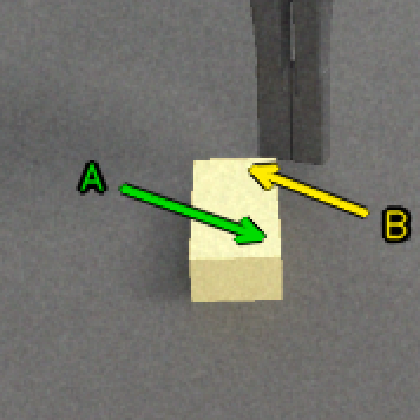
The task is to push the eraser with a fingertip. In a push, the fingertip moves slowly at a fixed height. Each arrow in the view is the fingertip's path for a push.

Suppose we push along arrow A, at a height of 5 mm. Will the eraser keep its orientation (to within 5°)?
No
